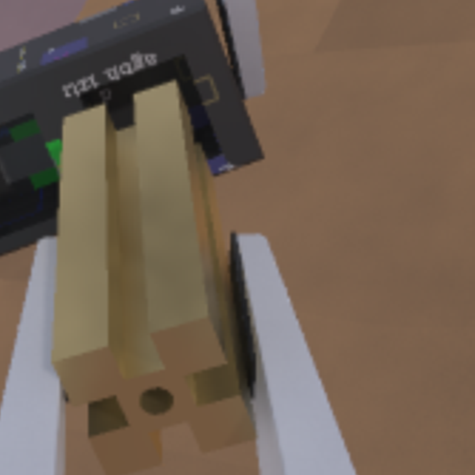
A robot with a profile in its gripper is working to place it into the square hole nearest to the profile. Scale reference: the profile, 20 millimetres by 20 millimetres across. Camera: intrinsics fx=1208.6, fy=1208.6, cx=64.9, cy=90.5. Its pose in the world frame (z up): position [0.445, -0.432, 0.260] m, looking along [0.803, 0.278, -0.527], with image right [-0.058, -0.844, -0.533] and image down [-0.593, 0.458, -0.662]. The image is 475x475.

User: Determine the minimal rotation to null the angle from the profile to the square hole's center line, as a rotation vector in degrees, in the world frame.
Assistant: [1, 9, 6]
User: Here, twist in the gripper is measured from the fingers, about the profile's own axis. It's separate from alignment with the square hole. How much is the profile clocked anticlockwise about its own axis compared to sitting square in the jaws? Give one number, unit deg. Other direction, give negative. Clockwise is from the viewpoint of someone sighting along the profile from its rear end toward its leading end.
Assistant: 19
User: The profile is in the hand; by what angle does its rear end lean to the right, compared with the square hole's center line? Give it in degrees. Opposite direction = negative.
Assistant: -2
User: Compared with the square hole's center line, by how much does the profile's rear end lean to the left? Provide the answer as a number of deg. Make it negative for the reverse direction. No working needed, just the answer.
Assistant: 2
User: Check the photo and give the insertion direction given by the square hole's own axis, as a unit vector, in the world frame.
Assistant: [0.93, 0.14, -0.34]
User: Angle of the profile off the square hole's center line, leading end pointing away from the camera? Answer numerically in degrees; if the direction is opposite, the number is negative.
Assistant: -11
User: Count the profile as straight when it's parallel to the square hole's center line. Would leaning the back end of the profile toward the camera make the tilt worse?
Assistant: No
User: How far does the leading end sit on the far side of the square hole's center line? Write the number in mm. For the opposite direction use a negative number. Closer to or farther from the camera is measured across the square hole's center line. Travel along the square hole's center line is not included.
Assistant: -0.5
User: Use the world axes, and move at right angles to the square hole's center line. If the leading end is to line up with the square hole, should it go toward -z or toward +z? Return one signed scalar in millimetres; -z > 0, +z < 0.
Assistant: 1.5
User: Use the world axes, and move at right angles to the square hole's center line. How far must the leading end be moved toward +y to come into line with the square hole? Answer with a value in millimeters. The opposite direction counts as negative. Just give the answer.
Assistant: -2.4
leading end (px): (139, 148)
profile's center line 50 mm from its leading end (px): (151, 329)
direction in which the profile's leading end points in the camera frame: [0.02, -0.44, 0.90]
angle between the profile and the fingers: 6 degrees
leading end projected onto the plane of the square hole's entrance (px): (135, 124)
